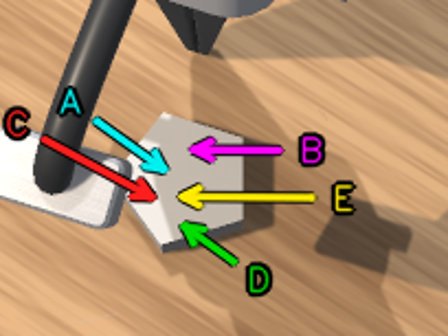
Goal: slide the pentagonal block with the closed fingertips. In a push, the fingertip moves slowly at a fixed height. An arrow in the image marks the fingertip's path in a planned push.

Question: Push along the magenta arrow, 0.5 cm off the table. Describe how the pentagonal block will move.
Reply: It slides, and turns counterclockwise by about 30° (seen from above).

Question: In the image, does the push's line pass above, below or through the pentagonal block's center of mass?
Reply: Above it

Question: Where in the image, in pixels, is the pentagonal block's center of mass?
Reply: [184, 183]

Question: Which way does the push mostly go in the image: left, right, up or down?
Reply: left

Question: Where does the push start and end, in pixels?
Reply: From [279, 150] to [194, 149]
